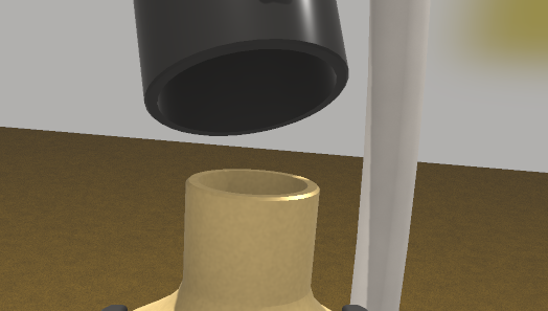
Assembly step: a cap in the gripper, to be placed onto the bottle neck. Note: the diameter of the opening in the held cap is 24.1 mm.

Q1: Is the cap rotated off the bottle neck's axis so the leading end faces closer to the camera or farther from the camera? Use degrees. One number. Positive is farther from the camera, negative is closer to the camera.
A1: -30
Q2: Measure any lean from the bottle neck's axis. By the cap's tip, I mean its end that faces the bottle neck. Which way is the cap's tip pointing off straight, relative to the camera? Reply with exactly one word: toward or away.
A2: toward
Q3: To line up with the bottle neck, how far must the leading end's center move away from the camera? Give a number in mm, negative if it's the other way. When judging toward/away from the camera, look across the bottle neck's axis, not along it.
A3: 16.9
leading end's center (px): [247, 96]
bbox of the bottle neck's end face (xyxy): [188, 169, 317, 197]
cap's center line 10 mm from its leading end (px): [237, 28]
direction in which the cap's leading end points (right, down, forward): [0.13, 0.97, -0.20]
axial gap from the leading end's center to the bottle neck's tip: 15.3 mm
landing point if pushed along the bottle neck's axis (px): [240, 206]
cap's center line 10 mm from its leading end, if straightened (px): [251, 16]
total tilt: 32°
